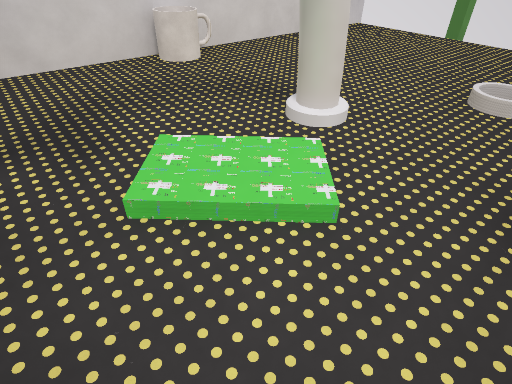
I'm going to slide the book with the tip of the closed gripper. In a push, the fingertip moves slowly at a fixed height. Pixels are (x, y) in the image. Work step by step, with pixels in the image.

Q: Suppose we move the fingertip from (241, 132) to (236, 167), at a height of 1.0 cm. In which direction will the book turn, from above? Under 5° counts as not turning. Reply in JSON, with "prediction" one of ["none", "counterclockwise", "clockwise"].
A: Center of mass: (236, 172)
The line of the push goes through the center of mass.
That leaves almost no lever to turn it.
Answer: {"prediction": "none"}
